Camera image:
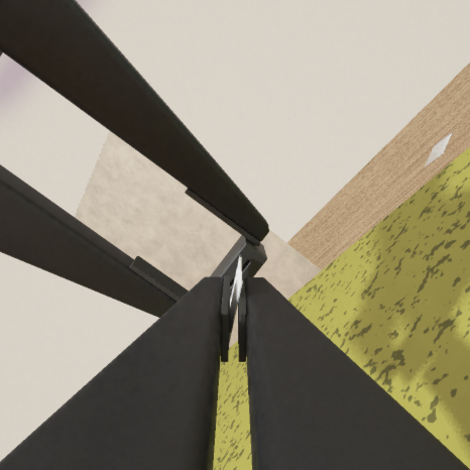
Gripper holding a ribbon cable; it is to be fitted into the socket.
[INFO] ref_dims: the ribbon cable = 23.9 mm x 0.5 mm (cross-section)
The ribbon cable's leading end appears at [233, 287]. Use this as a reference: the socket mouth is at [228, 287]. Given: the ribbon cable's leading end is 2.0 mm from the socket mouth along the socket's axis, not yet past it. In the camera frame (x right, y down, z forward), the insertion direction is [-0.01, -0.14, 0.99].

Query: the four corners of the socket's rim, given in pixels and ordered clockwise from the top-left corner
[248, 260], [250, 261], [209, 315], [206, 313]
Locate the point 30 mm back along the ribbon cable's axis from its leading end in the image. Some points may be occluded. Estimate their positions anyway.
[232, 318]
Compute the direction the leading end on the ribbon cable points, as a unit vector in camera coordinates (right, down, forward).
[-0.01, -0.14, 0.99]
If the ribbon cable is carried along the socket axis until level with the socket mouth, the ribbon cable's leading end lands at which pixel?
[233, 285]
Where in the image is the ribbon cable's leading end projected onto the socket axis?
[228, 289]
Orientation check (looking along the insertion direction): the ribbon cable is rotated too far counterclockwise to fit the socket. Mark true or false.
True
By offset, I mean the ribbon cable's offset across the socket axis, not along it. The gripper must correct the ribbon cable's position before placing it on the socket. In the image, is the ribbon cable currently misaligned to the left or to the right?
To the right
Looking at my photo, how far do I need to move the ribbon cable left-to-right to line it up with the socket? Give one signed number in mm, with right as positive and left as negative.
-2 mm
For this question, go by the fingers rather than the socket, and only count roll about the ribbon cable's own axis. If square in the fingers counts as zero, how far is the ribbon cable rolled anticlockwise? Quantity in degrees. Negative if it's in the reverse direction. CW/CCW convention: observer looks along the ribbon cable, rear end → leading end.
-11
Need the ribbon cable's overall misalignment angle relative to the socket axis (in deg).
0°
